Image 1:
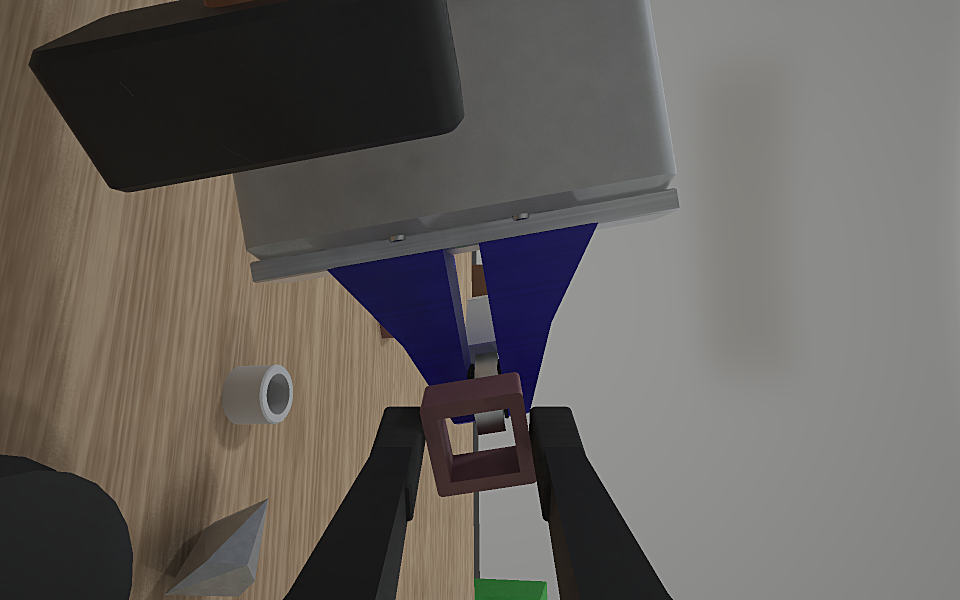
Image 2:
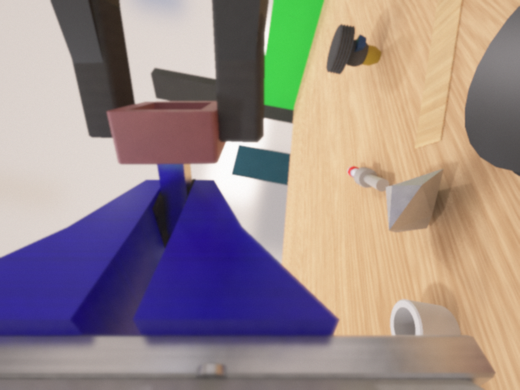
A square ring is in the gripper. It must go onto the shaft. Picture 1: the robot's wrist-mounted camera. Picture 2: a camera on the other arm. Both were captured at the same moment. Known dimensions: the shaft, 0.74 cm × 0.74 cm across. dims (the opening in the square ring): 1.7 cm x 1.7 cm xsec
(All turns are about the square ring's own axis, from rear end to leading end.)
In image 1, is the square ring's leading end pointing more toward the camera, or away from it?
away

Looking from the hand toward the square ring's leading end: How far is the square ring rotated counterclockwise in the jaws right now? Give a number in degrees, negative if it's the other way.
10
